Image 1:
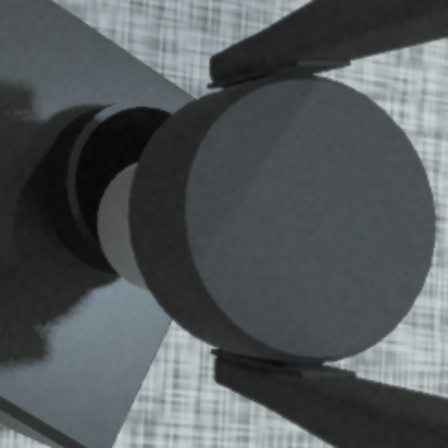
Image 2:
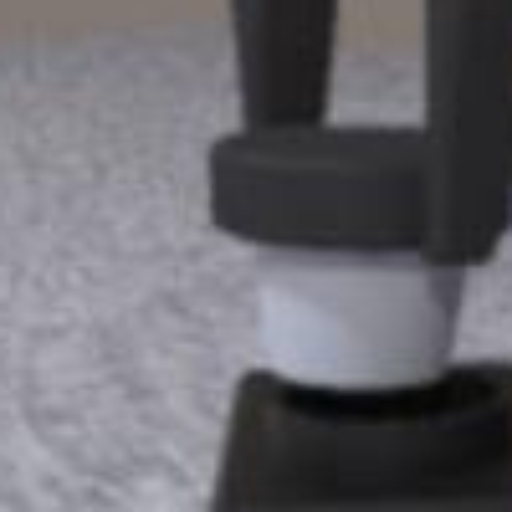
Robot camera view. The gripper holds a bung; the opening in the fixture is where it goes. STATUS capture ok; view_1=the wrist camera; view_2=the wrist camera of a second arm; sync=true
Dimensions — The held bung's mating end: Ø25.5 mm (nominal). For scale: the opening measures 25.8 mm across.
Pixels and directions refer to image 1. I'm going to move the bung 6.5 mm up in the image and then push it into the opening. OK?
No. Swing the bung's rear end 3° away from the camera, pivoting on its leading end. Then make that move, and guide it straight in.

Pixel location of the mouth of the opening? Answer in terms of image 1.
(147, 185)

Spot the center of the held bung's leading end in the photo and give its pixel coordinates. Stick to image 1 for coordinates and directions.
(160, 225)

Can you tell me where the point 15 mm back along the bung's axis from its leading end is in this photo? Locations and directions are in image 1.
(236, 221)

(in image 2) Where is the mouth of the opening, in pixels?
(390, 394)

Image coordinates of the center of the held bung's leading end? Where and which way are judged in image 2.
(360, 366)

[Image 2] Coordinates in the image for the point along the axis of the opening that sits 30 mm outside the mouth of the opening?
(380, 137)

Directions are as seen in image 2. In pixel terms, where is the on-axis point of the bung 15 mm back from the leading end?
(361, 241)

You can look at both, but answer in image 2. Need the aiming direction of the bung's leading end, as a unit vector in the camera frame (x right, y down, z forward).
[-0.01, 0.96, 0.28]

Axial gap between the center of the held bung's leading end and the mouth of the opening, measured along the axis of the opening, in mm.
2.1 mm

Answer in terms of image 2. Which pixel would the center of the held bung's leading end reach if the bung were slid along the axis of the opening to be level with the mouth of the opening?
(360, 383)

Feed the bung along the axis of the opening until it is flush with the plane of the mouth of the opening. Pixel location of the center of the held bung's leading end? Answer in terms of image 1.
(150, 226)

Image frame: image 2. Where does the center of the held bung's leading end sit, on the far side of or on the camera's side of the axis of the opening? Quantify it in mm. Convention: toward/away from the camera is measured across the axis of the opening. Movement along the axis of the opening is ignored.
5.5 mm to the far side

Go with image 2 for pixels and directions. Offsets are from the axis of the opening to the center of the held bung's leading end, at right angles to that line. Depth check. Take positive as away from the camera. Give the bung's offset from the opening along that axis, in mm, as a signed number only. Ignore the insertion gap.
+5.5
